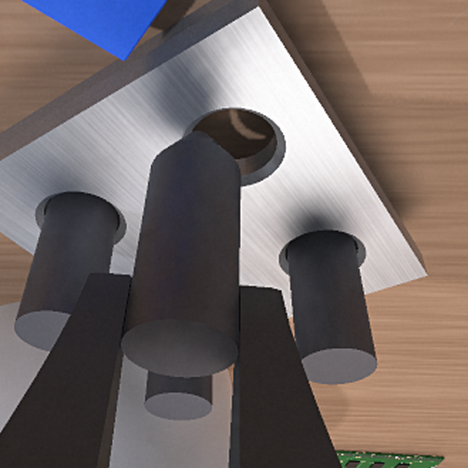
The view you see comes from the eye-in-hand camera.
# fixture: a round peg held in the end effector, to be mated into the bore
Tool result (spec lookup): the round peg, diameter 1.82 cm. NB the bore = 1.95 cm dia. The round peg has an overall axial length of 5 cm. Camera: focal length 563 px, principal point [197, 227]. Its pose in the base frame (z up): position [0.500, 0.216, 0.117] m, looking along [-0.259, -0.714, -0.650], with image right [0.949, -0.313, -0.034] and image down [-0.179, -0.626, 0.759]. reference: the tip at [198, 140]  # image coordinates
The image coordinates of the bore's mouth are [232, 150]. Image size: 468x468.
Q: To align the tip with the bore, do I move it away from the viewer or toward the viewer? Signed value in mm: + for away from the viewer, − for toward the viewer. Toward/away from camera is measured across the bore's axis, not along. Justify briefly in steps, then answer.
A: Tip at [198, 140], bore at [232, 150]
Gap along the axis ≈ 1.7 mm
Pushed straight in, it lands at [198, 135]
Its miss has a component of 14.4 px toward the viewer
Scale that way ≈ 3.53 px/mm
Offset = 14.4 / 3.53 = 4.1 mm
=> +4.1
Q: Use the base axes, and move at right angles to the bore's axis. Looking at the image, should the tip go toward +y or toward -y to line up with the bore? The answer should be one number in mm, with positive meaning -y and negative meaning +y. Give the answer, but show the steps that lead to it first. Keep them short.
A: Move to the right ≈ 7.4 mm, along [0.95, -0.30, 0.00]
Move away from the viewer ≈ 4.1 mm, along [-0.30, -0.95, 0.00]
y: 7.4 × -0.3 + 4.1 × -0.95 = -6.1 mm
=> +6.1
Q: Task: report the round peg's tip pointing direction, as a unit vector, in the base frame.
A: [0.02, -0.01, -1.00]
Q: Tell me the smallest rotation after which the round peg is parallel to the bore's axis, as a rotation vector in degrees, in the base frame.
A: [1, 1, 0]
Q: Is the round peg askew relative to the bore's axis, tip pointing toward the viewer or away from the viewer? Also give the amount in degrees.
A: 0°
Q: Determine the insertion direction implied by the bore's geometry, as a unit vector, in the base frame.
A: [0.00, 0.00, -1.00]
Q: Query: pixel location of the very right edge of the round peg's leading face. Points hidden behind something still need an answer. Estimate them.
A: [211, 141]
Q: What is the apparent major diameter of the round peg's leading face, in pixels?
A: 25
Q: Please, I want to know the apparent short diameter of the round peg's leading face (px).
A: 19
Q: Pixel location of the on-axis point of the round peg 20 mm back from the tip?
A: [192, 210]
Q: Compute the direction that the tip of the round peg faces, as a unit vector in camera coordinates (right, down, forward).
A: [0.06, -0.76, 0.65]
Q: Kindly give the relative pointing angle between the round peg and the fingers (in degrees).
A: 6
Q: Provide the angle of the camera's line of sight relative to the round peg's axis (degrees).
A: 41
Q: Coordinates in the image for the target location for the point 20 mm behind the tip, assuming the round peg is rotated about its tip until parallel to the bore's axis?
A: [195, 210]
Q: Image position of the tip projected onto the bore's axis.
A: [233, 155]
